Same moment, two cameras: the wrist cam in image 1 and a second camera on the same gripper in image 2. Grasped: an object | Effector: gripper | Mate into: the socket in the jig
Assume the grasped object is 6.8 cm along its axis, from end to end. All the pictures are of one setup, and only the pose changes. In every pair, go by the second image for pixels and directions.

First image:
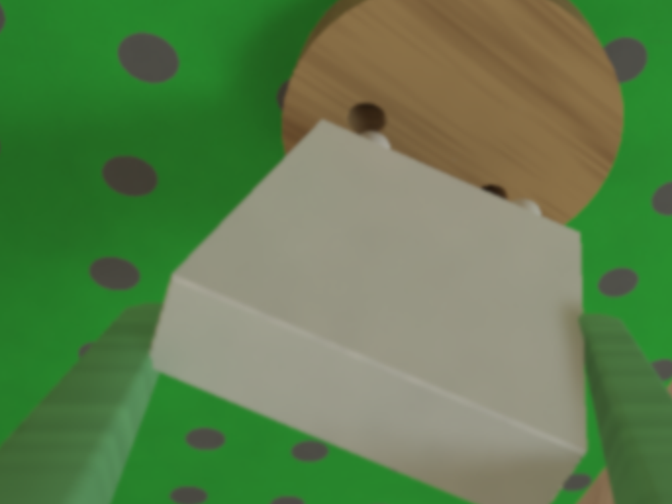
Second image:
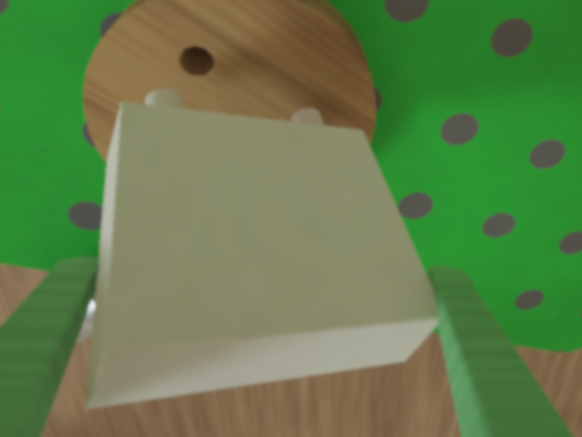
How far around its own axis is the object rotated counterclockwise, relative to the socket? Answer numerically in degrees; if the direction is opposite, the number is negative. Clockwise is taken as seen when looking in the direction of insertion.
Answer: 19
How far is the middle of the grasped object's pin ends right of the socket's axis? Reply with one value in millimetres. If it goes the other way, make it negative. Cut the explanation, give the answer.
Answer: -4
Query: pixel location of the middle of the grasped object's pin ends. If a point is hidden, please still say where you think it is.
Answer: (239, 109)

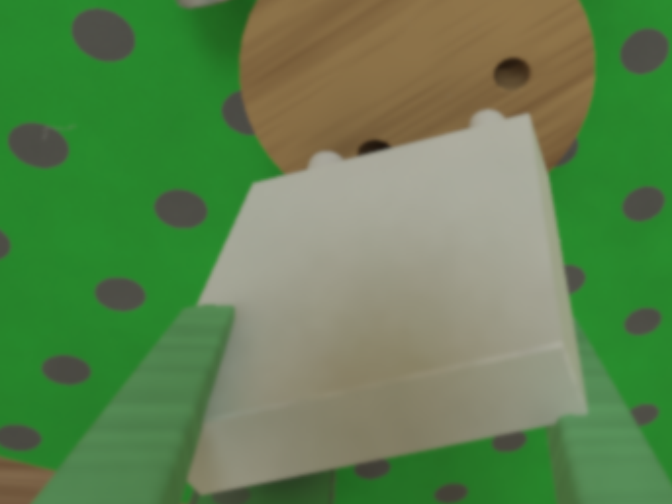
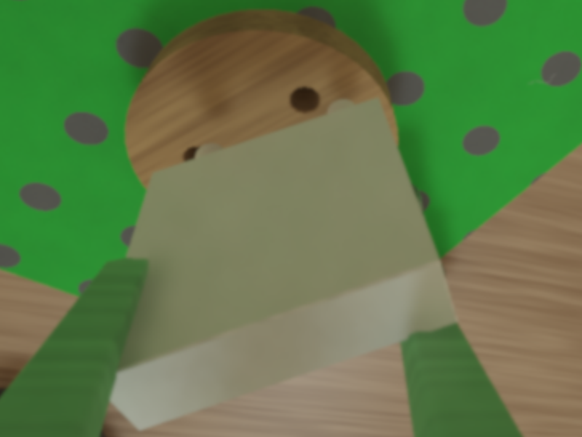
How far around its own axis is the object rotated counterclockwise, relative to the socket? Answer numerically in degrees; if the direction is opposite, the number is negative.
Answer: -15
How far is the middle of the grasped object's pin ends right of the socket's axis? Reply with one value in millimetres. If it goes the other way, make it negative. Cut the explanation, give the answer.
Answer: 8
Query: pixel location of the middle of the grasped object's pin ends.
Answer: (277, 132)

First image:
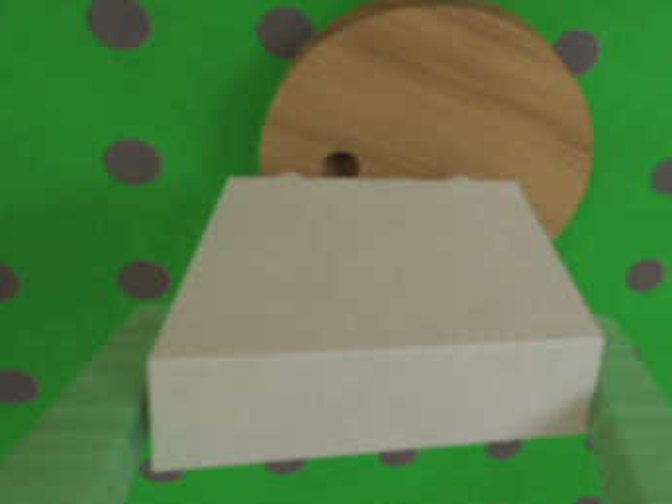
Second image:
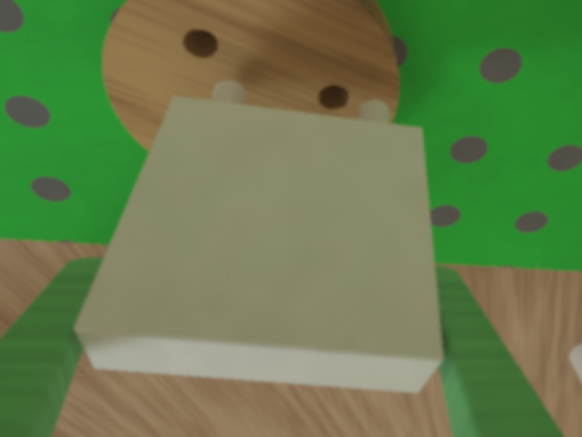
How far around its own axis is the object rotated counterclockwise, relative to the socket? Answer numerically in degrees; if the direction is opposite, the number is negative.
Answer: 20
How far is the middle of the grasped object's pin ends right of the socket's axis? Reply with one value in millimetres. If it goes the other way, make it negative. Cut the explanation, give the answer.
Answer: 10
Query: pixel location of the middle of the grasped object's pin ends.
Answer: (303, 100)

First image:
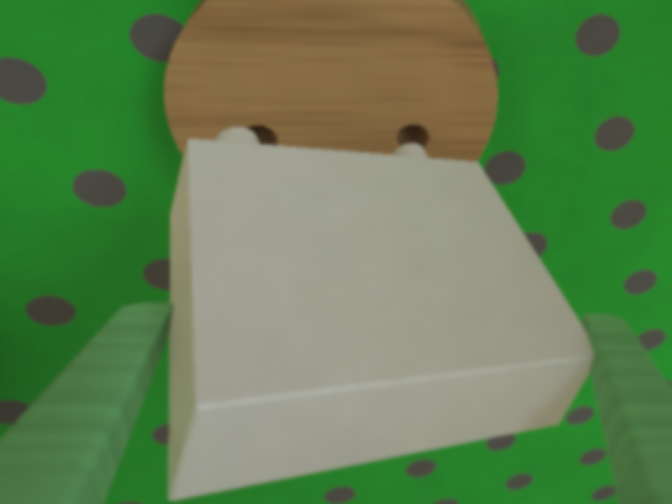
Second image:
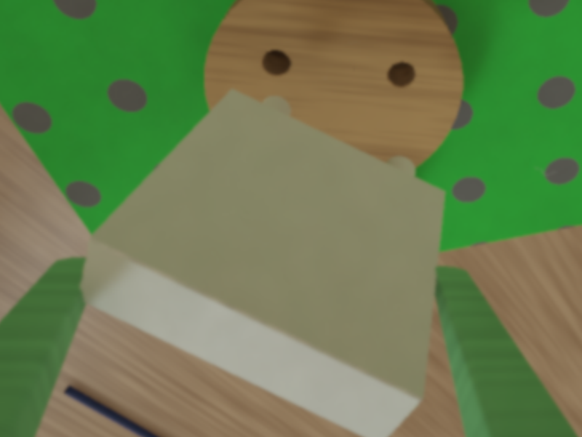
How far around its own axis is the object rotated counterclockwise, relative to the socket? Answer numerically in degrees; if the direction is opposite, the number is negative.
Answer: -16
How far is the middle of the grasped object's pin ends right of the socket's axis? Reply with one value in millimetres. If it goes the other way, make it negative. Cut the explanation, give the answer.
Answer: 1
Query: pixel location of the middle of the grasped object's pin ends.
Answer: (339, 137)

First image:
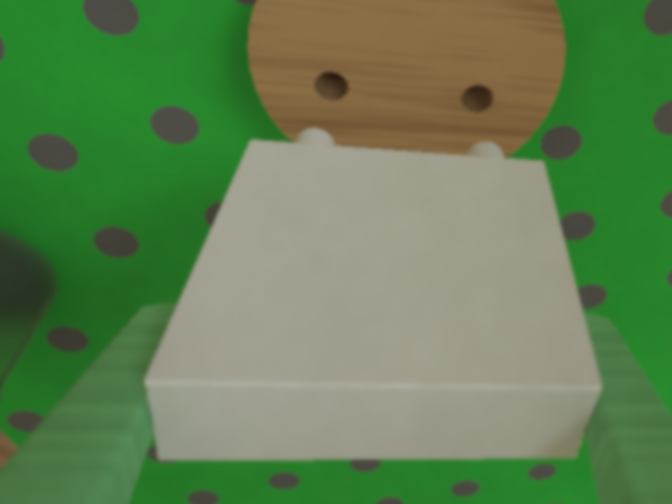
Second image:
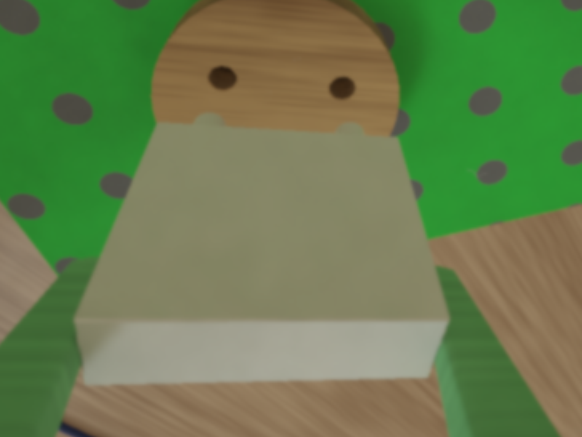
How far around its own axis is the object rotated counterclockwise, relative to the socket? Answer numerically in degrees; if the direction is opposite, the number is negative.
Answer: 0
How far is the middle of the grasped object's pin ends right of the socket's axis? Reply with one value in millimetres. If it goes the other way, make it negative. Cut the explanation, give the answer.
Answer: 0
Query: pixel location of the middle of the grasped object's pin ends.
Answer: (281, 128)
